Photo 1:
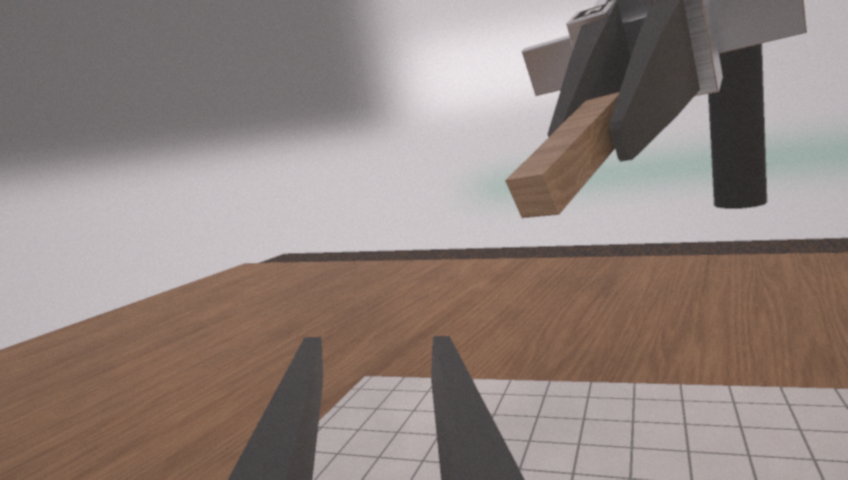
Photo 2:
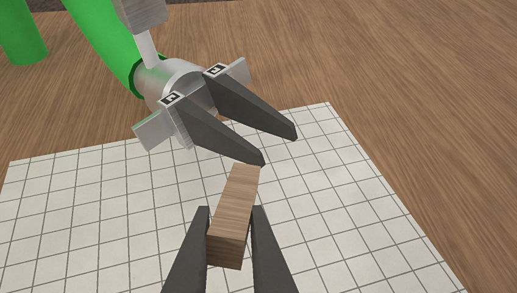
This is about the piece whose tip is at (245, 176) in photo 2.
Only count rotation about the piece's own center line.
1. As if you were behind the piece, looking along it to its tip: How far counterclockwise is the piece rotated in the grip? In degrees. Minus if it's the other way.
-5

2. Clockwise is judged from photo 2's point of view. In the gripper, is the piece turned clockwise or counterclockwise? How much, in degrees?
5° clockwise

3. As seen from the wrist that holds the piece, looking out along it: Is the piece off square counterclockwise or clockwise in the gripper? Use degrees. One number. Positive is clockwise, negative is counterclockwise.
5

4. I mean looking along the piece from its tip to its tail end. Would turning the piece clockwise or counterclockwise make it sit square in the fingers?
clockwise

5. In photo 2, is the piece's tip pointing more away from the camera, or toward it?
away

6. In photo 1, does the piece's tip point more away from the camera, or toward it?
toward
